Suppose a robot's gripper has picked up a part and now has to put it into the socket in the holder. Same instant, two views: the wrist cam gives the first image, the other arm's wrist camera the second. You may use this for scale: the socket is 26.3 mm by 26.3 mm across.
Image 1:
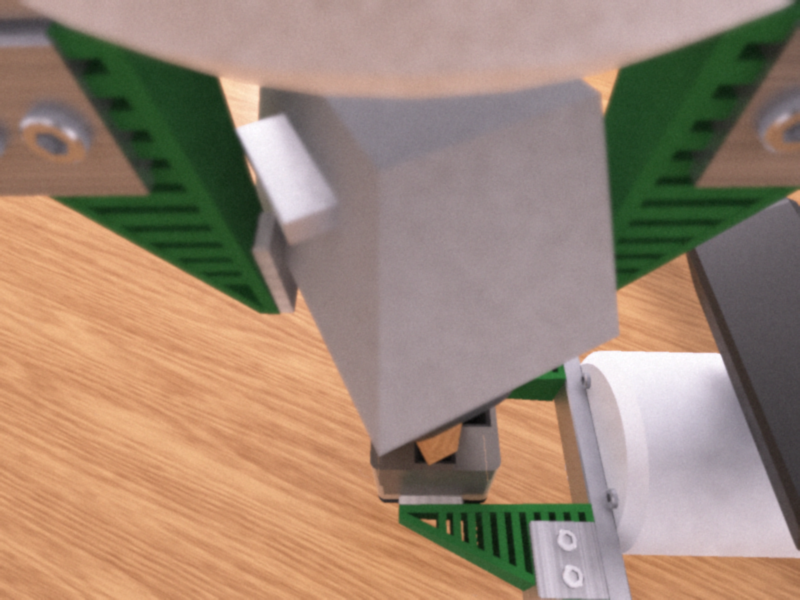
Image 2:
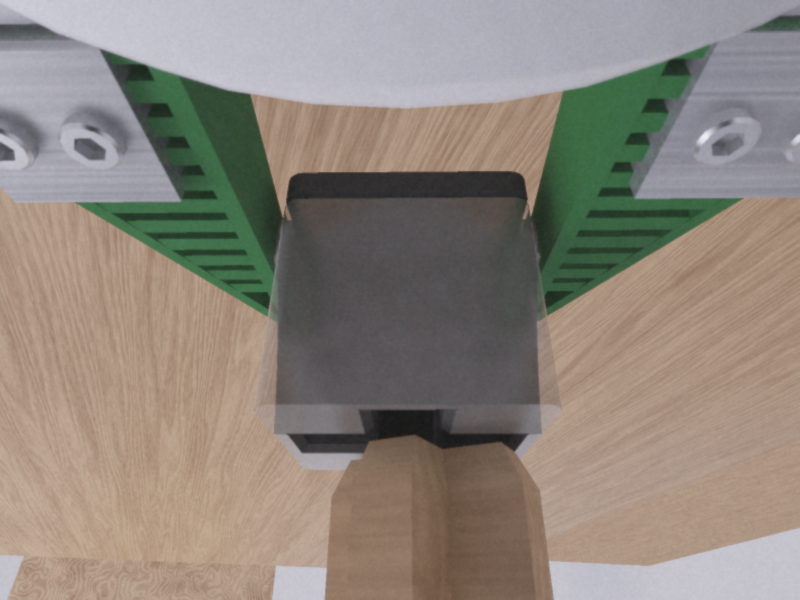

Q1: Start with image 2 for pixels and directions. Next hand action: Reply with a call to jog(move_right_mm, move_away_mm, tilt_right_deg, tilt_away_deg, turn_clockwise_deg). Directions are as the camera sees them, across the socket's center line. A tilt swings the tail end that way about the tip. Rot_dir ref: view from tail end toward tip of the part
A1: jog(-3.0, -4.3, 0, 0, 27)
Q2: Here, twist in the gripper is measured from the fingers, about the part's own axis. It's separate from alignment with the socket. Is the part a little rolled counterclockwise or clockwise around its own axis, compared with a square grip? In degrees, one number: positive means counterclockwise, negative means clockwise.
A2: 27.4
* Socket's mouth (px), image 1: [433, 407]
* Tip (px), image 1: [417, 418]
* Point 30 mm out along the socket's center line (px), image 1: [437, 348]
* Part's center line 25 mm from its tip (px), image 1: [416, 371]
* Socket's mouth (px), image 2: [407, 444]
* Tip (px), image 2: [430, 456]
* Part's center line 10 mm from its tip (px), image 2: [432, 540]
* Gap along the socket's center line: 1 mm
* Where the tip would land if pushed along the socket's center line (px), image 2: [430, 452]
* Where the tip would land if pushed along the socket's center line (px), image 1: [417, 419]
